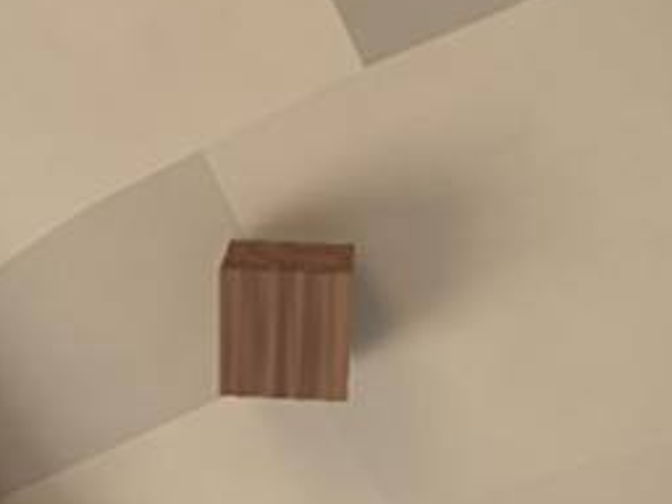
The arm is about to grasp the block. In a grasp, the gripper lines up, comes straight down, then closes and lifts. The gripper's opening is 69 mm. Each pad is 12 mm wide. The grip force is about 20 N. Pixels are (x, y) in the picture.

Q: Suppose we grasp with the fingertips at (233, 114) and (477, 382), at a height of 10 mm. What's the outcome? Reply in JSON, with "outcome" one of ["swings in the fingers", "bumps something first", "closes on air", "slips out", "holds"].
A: {"outcome": "slips out"}
